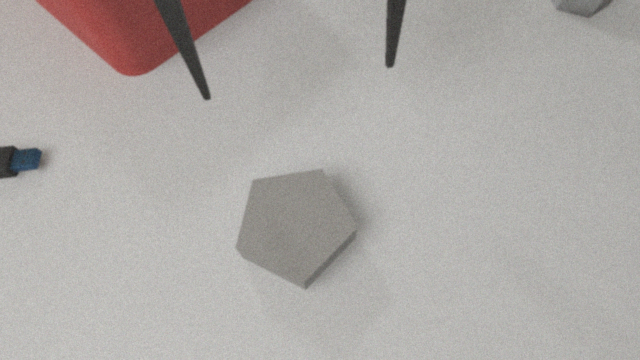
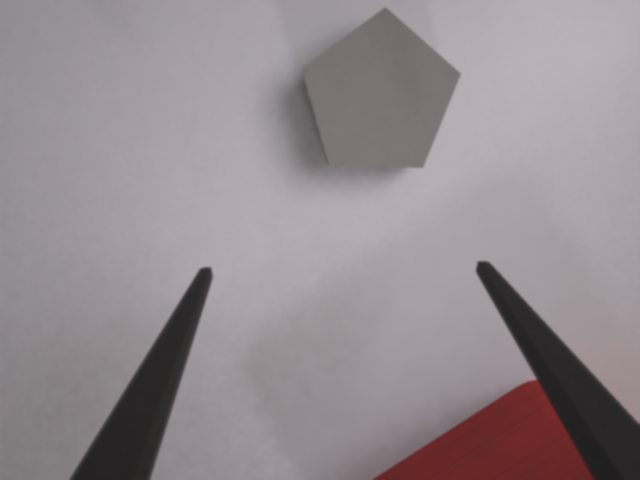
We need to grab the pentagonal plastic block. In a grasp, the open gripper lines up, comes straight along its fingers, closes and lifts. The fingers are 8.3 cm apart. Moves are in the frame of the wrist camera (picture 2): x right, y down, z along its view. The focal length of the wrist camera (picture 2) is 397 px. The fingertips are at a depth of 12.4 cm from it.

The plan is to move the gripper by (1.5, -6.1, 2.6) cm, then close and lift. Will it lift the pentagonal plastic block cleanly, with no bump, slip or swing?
Yes.

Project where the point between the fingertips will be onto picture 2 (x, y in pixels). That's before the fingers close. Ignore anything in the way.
(379, 103)

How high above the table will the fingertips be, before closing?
1.0 cm

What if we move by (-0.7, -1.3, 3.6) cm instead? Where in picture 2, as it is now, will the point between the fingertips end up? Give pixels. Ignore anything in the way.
(321, 229)

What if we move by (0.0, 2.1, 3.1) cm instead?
(340, 315)

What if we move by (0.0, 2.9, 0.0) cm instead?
(345, 362)

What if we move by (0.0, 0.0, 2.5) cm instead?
(341, 265)

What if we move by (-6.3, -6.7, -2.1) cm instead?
(108, 18)

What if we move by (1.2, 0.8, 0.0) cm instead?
(382, 294)
